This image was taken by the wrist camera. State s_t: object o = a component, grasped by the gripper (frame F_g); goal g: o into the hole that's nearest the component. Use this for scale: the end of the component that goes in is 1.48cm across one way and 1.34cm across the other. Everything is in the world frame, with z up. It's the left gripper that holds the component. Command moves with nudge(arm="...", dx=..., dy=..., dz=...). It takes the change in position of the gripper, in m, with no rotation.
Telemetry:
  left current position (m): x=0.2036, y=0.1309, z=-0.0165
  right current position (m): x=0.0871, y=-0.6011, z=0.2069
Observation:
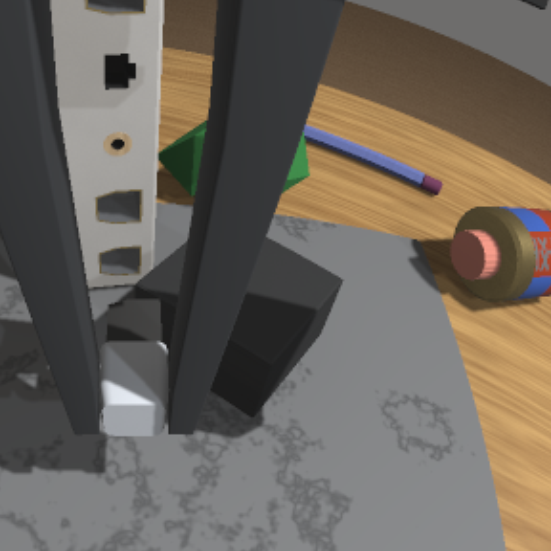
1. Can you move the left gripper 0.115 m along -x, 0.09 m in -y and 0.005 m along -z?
nudge(arm="left", dx=-0.1150, dy=-0.0900, dz=-0.0050)
